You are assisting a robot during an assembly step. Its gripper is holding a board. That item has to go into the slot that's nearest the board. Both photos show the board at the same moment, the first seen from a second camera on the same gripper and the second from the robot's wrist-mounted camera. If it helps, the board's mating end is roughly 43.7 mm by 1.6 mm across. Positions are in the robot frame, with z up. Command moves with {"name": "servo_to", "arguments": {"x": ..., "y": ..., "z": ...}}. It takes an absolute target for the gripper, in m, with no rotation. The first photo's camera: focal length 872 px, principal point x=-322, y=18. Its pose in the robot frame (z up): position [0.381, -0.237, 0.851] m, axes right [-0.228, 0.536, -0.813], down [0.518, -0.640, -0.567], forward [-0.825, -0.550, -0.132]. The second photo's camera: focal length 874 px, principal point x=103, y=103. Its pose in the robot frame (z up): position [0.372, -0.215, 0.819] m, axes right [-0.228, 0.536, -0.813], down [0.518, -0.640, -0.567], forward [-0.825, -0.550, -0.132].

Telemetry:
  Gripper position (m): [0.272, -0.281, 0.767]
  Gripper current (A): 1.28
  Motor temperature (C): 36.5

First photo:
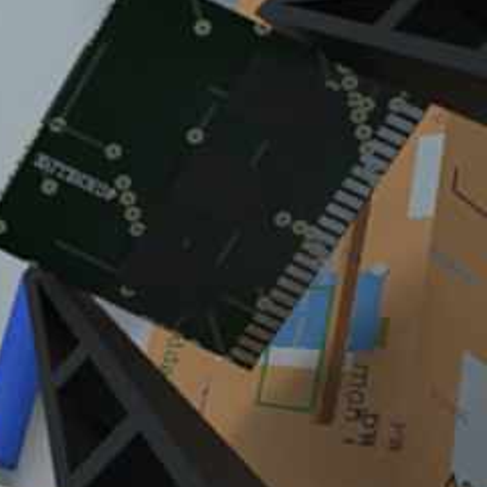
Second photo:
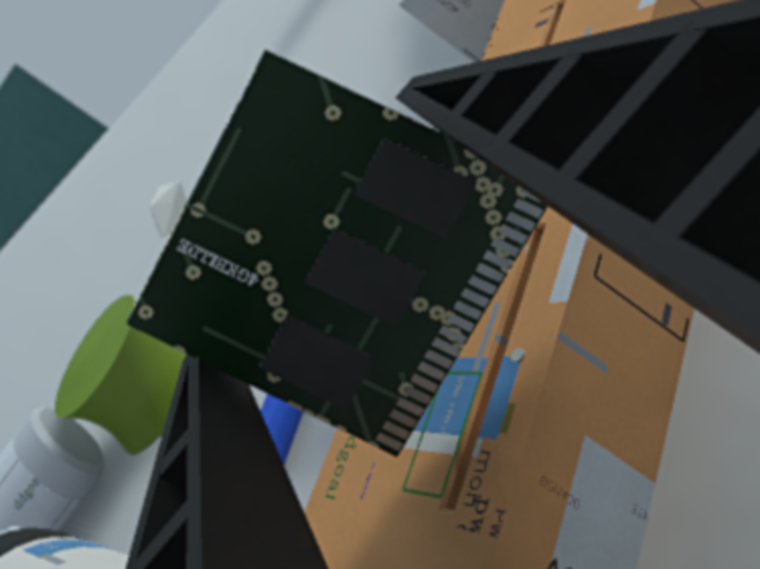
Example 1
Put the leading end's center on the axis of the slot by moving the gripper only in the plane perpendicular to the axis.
{"name": "servo_to", "arguments": {"x": 0.271, "y": -0.284, "z": 0.767}}
